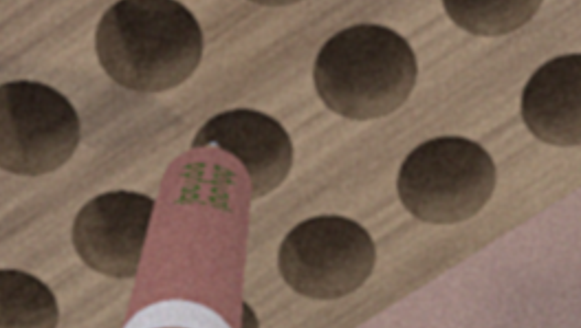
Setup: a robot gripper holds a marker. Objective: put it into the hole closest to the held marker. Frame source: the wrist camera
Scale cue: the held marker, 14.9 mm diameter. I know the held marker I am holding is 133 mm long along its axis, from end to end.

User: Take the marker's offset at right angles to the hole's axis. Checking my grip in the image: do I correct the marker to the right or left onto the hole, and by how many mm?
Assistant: Right, 5.1 mm
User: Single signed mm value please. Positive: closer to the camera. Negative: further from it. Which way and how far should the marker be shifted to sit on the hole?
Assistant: -7.0
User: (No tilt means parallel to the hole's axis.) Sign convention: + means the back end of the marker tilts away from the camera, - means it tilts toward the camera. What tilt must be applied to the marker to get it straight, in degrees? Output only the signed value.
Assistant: +4
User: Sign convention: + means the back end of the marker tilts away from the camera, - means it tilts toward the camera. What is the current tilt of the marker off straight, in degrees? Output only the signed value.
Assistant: -4
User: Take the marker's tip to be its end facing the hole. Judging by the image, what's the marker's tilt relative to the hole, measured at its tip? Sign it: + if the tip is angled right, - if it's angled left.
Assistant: 3°
